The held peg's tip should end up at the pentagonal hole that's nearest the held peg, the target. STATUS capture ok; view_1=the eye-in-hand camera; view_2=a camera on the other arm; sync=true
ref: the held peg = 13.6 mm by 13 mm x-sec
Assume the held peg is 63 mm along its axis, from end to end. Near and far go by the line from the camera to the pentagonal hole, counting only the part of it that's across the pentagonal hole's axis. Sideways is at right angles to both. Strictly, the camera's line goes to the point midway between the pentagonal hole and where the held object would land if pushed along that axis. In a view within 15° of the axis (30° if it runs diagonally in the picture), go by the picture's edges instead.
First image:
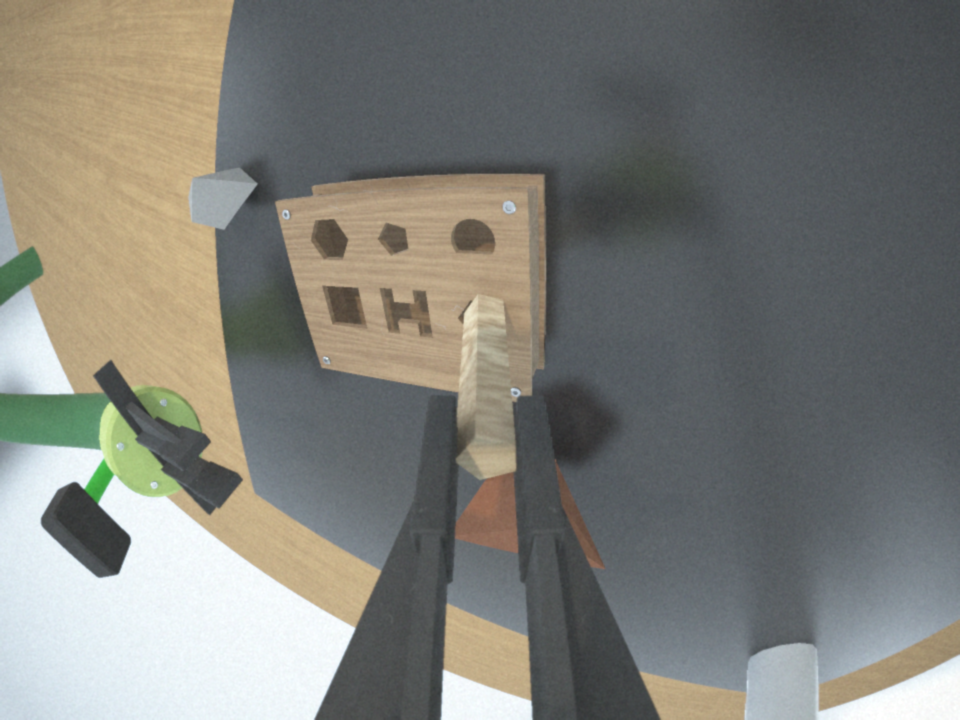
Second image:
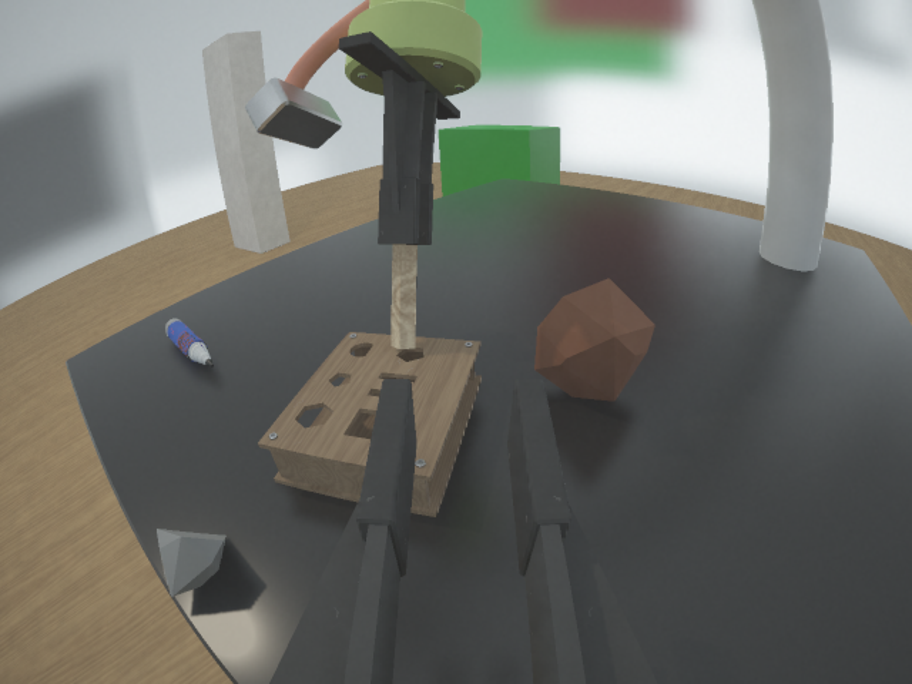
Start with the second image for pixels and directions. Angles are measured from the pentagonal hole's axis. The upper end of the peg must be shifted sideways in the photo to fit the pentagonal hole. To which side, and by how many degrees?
Left, 8°
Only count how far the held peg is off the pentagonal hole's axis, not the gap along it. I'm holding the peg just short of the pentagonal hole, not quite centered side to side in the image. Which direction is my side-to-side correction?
Rightward.
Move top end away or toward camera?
toward
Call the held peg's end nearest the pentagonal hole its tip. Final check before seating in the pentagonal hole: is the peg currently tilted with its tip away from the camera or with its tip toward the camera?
It is tilted with its tip 17° toward the camera.
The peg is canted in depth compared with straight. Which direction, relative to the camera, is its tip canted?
Toward the camera
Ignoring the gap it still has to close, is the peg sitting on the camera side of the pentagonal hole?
No
